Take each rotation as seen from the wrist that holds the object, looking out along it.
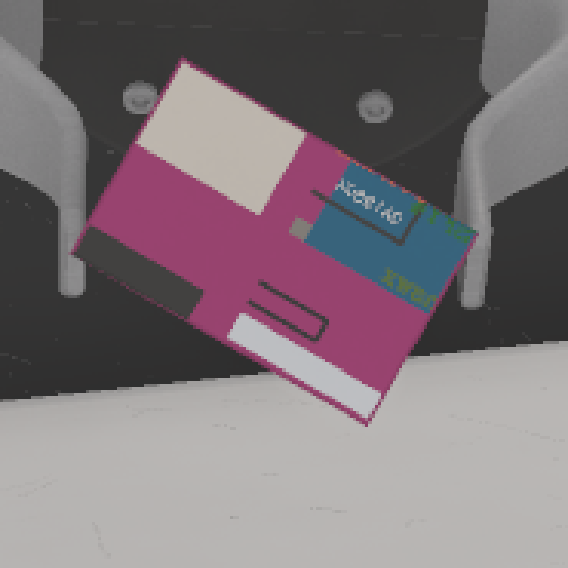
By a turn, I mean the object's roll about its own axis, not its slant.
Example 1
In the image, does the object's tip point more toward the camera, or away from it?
toward
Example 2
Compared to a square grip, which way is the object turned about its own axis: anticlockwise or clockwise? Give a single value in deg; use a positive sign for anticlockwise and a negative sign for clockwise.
28
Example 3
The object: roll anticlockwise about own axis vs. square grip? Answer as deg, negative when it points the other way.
28
